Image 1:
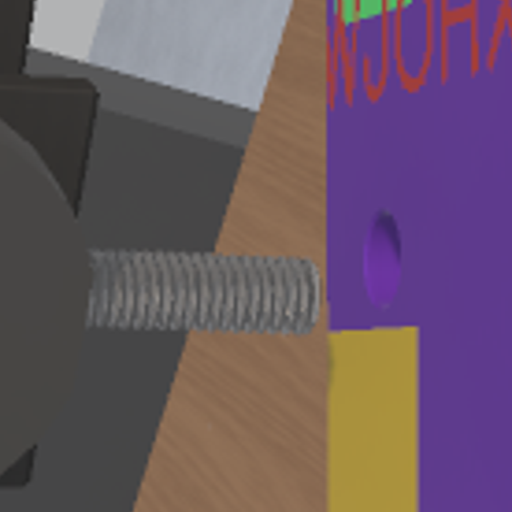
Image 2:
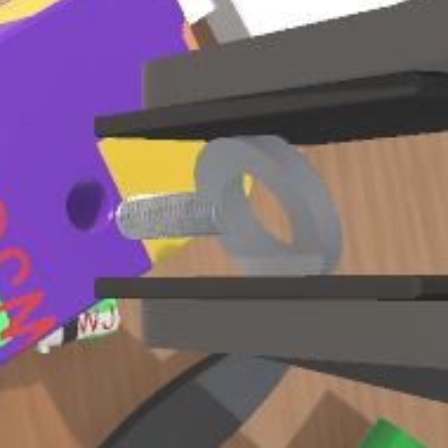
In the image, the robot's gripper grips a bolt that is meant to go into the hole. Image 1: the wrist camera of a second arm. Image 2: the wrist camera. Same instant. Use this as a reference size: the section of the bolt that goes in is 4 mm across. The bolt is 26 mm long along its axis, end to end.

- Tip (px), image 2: (134, 217)
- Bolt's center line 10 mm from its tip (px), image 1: (115, 288)
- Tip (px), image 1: (308, 296)
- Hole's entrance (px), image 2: (89, 206)
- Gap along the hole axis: 3 mm
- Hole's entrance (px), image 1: (382, 259)
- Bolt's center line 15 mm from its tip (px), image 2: (237, 211)
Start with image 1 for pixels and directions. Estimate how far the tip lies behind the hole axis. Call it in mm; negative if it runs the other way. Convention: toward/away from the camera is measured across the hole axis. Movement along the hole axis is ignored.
+2
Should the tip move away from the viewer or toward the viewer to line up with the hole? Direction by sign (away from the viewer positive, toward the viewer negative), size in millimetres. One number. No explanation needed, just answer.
-2
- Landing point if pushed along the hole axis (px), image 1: (365, 297)
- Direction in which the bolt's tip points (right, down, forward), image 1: [0.98, 0.03, 0.21]
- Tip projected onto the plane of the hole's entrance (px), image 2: (114, 219)
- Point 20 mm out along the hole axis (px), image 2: (229, 192)
